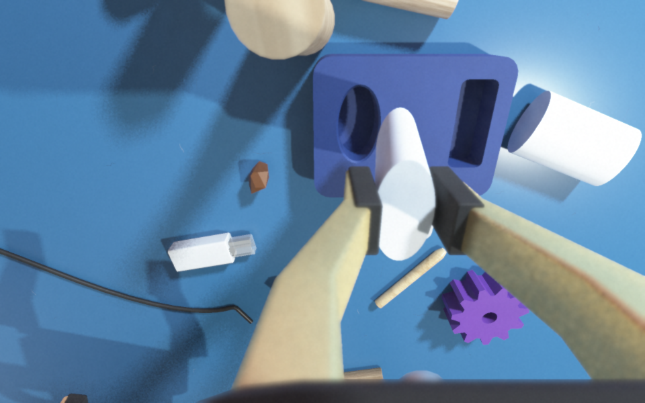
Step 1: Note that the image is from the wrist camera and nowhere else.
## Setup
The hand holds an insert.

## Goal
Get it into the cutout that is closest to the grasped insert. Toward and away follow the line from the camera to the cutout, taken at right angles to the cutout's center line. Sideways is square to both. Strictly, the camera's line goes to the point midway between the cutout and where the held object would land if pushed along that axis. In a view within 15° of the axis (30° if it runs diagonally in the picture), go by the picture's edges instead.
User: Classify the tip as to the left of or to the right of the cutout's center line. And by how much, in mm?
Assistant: right, 11.2 mm
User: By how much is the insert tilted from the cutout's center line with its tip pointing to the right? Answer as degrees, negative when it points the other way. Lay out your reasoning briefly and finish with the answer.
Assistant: Tip at (396,147)
50 mm back along its center line: (401,200)
If it were straight, that would be at (426,194)
The difference has a component of 24.3 px to the left
At about 3.14 px/mm, that's 24.3 / 3.14 = 7.7 mm
Its back end leans asin(7.7 / 50) = 9° that way, so its tip points to the right
Answer: 9
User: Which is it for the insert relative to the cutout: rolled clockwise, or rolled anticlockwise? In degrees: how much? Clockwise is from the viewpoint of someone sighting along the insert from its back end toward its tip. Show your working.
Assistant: Across its tip, its midline runs from (376,146) to (416,148)
Matched to the cutout, that would run from (376,146) to (416,148)
So it's rolled about 0°
Answer: 0 degrees
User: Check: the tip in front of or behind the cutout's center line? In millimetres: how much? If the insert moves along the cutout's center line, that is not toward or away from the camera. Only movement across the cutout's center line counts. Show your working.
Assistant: Tip at (396,147), cutout at (358,125)
Gap along the axis ≈ 24.7 mm
Pushed straight in, it lands at (387,133)
Its miss has a component of 19.9 px away from the viewer
Scale that way ≈ 1.85 px/mm
Offset = 19.9 / 1.85 = 10.8 mm
Answer: behind, 10.8 mm
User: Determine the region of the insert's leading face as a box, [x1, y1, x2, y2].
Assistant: [376, 108, 417, 182]
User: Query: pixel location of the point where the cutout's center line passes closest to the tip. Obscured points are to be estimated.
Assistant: (363,139)
